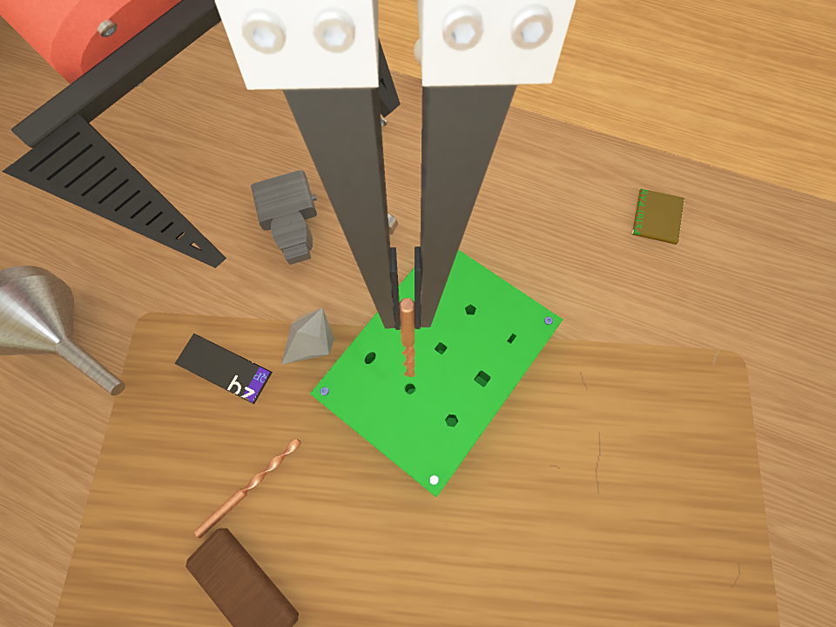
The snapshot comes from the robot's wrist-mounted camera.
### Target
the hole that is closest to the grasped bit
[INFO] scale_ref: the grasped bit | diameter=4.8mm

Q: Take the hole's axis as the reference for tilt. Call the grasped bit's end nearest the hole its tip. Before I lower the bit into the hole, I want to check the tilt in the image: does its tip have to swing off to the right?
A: Yes

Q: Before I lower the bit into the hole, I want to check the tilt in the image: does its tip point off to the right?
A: No

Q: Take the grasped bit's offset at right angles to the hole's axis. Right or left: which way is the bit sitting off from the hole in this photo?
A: right

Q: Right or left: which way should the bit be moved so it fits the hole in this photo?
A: left

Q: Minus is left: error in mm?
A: 2 mm

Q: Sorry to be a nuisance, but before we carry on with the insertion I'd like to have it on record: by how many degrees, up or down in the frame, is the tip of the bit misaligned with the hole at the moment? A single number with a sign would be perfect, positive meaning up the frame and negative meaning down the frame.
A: -8°
